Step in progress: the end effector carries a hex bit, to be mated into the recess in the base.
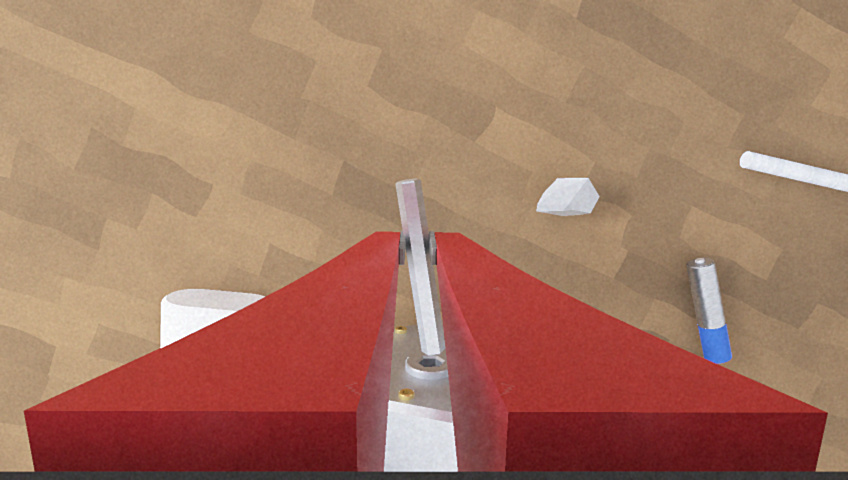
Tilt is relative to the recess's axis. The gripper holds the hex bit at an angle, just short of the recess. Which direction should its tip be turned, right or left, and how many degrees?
Left, 9.0 degrees
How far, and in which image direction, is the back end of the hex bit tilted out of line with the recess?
9.0° to the left
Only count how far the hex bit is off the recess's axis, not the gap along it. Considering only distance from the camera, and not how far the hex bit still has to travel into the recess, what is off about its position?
It is too close to the camera
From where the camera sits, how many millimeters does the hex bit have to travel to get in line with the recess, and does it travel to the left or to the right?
1 mm, to the left
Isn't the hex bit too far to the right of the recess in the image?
Yes
